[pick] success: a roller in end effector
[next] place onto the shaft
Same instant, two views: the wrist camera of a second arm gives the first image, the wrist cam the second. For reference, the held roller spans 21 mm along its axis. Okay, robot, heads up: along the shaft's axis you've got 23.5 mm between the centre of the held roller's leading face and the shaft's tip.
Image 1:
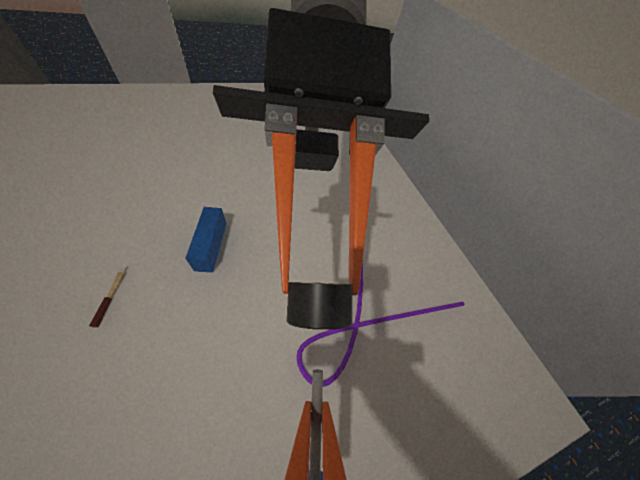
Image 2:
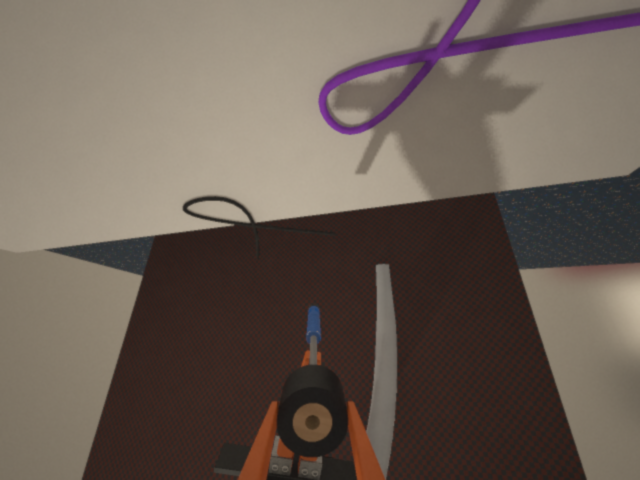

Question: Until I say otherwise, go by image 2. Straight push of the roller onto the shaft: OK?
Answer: Yes. It's lined up and straight, so guide it straight on.
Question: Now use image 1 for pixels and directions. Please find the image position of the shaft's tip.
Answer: (317, 371)
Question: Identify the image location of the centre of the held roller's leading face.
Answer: (319, 323)
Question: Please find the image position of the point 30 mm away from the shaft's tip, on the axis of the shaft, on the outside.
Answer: (319, 310)
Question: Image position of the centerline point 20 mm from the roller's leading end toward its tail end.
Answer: (320, 284)
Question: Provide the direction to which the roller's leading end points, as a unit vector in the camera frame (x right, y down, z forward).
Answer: [-0.03, 0.99, -0.16]
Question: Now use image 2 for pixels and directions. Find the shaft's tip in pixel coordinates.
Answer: (313, 369)
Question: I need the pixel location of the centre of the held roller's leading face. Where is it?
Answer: (312, 393)
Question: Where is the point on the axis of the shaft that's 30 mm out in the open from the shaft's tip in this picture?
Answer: (312, 401)
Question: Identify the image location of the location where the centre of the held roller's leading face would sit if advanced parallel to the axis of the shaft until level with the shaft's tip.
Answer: (313, 369)
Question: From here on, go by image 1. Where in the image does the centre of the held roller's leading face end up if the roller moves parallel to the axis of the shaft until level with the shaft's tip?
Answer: (317, 371)
